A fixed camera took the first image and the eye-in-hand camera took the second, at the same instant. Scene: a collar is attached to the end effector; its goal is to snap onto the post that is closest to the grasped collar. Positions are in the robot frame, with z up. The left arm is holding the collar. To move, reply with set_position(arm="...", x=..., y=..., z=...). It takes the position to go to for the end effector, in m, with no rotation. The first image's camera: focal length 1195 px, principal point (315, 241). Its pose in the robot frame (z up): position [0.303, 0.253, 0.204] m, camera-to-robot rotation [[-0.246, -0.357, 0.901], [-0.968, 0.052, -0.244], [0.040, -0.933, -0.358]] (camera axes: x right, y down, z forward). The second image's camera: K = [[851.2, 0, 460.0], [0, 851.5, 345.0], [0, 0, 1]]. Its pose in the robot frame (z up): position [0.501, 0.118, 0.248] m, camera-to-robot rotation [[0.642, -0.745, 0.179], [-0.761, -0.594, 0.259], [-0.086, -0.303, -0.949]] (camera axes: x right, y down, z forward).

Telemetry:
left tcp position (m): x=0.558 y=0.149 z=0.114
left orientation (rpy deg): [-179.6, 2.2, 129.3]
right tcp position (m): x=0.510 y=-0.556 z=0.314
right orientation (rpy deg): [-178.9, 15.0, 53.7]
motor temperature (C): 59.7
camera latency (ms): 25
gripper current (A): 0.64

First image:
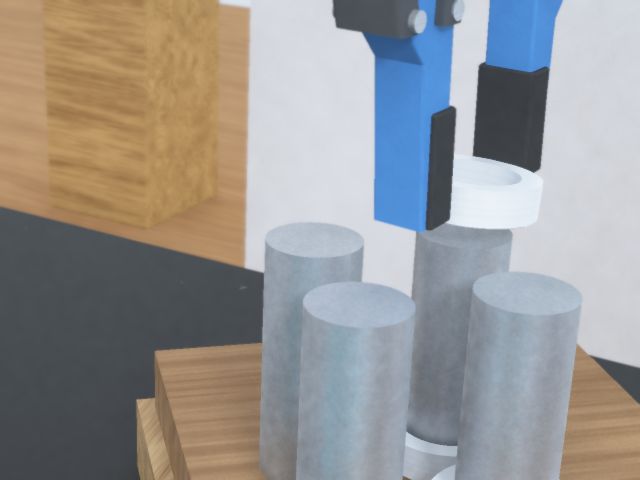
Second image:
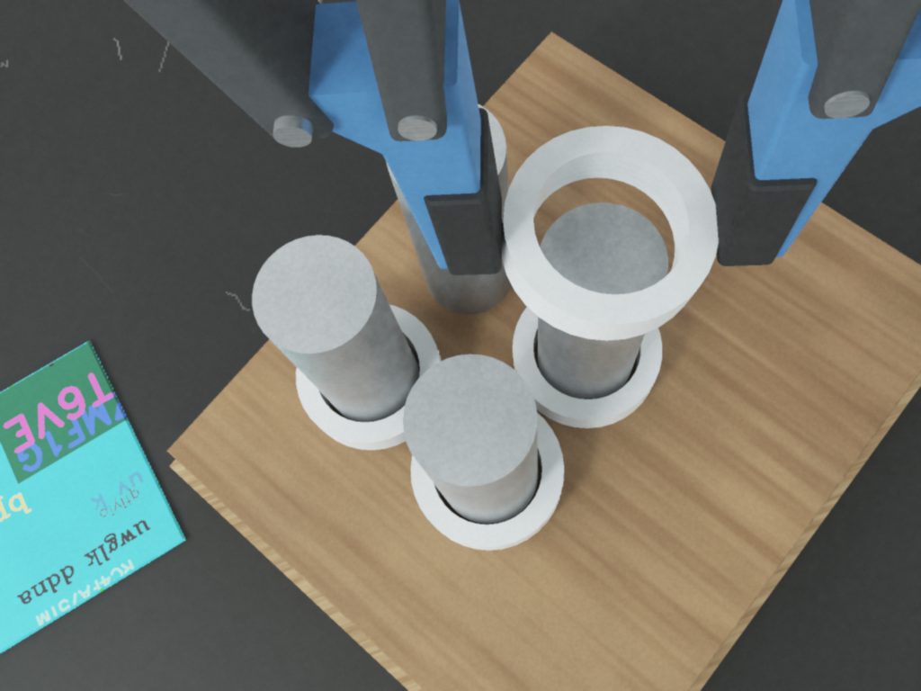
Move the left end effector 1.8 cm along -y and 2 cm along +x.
set_position(arm="left", x=0.578, y=0.131, z=0.114)
